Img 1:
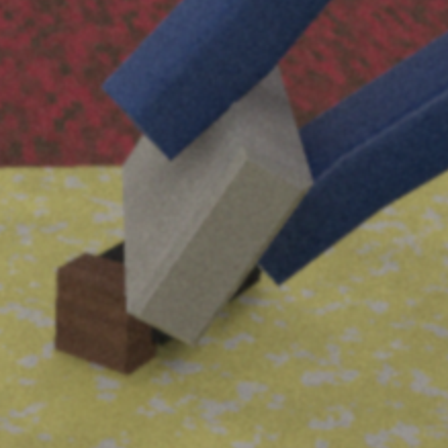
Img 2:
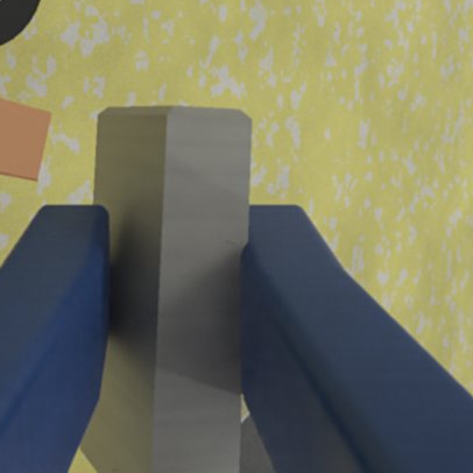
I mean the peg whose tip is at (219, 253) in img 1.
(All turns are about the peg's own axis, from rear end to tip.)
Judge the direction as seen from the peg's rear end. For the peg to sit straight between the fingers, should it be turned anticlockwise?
yes
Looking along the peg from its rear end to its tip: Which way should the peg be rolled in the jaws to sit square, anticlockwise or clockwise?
anticlockwise
